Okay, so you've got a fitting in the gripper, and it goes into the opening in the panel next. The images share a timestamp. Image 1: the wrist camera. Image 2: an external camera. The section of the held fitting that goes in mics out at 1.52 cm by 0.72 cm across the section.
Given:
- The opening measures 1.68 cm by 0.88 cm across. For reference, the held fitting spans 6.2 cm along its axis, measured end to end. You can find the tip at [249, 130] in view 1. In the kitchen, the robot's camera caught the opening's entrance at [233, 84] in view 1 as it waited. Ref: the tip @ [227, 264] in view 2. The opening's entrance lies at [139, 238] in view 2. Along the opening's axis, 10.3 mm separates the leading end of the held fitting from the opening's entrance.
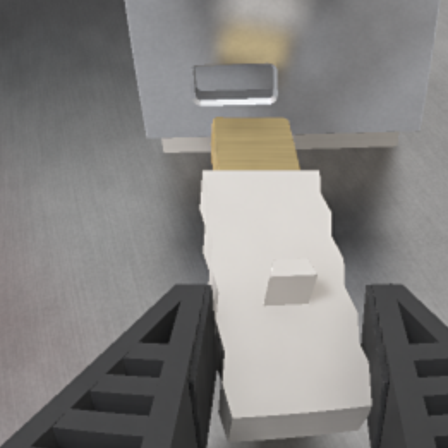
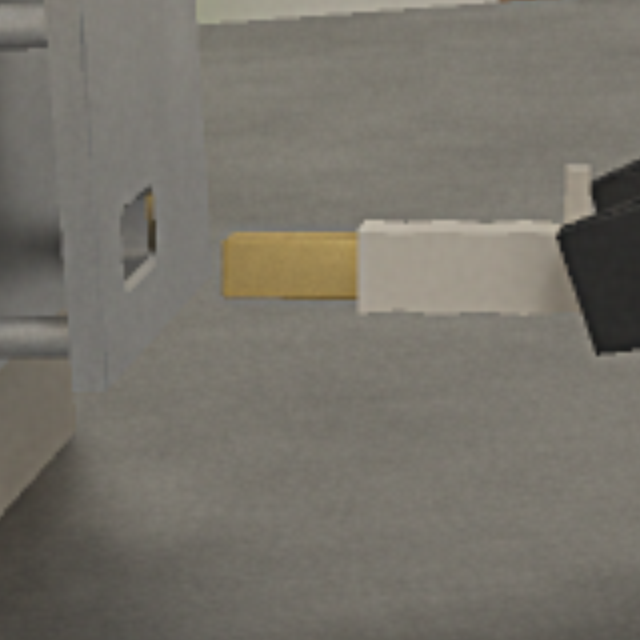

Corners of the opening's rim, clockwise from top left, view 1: [192, 68], [273, 66], [273, 100], [195, 102]
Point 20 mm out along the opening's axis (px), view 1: [231, 146]
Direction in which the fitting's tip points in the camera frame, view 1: [-0.15, -0.64, 0.75]
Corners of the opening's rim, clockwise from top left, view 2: [121, 217], [151, 189], [155, 258], [126, 288]
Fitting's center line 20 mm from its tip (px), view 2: [388, 265]
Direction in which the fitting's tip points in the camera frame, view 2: [-1.00, -0.01, 0.06]
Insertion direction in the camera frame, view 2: [-0.98, 0.01, 0.18]
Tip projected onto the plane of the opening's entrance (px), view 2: [146, 265]
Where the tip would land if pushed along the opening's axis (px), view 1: [249, 100]
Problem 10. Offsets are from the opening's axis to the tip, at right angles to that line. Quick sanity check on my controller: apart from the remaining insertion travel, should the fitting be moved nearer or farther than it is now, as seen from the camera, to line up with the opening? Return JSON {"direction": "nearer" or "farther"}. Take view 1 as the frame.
{"direction": "nearer"}
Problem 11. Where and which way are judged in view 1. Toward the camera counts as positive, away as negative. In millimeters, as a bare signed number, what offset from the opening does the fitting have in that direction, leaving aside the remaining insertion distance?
-4.0
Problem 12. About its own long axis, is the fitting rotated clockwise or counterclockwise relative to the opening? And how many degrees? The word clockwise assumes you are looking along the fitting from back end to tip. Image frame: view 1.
8 deg clockwise
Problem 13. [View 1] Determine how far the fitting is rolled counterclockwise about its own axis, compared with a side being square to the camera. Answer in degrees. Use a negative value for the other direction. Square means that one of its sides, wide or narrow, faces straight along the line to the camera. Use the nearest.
-13
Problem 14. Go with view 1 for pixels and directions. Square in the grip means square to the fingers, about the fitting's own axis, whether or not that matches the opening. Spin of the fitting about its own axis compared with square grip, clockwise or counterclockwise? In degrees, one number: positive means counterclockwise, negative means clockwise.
-9
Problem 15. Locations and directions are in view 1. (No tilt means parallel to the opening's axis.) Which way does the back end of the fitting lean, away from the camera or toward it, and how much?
Away from the camera, 2 degrees.
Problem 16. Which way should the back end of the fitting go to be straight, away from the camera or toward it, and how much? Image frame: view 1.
Toward the camera, 2 degrees.
